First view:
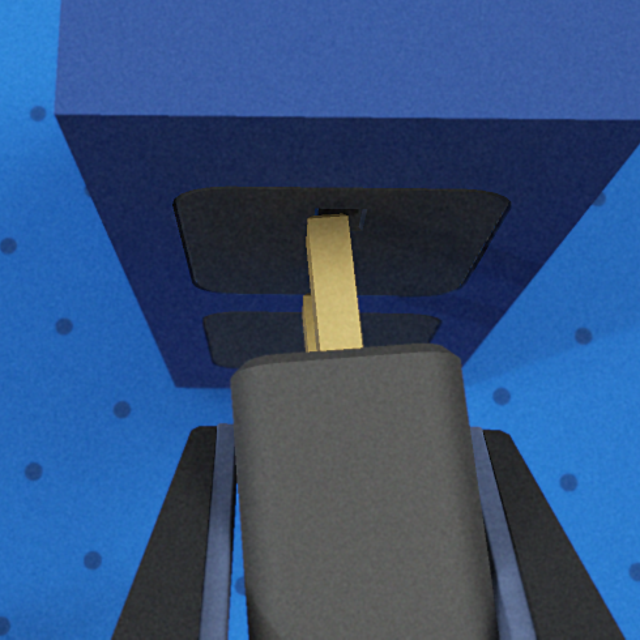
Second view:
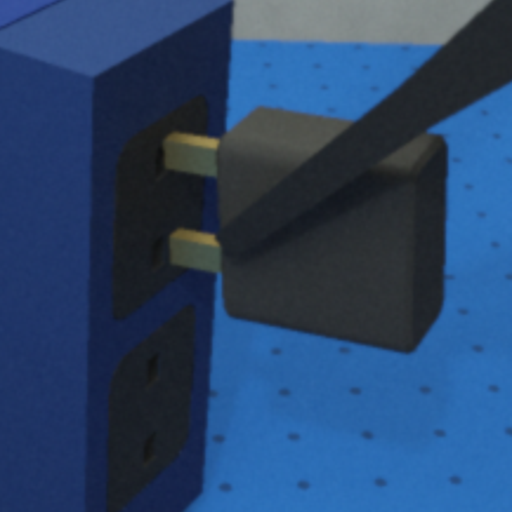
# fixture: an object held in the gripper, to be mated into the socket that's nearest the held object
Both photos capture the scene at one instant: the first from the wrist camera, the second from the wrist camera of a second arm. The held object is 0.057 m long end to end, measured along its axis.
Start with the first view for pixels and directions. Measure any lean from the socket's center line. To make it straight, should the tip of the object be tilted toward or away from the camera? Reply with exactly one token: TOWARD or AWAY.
TOWARD
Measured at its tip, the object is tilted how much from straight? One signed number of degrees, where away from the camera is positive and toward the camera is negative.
+6°
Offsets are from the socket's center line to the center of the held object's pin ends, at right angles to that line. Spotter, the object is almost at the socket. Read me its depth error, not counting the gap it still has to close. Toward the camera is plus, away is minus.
+4 mm
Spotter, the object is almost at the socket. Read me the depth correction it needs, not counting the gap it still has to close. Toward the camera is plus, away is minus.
-4 mm
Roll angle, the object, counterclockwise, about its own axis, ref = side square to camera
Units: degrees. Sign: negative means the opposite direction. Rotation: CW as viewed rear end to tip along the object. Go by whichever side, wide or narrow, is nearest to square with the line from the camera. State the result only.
-4
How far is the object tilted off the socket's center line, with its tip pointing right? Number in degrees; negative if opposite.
-5
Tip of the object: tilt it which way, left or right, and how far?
5° to the right
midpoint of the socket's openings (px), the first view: x=334, y=249
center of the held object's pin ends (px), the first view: x=322, y=265
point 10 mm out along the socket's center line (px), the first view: x=334, y=335
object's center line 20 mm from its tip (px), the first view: x=340, y=443
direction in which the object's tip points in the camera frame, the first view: [-0.08, -0.93, 0.35]
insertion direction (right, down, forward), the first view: [0.01, -0.97, 0.25]
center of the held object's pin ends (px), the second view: x=170, y=198
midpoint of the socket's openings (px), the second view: x=161, y=207
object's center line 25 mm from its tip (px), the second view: x=281, y=218
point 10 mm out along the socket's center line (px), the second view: x=202, y=222
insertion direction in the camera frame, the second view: [-0.89, -0.29, 0.34]
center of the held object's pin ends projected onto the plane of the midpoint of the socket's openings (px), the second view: x=157, y=194
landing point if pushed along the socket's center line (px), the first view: x=322, y=239
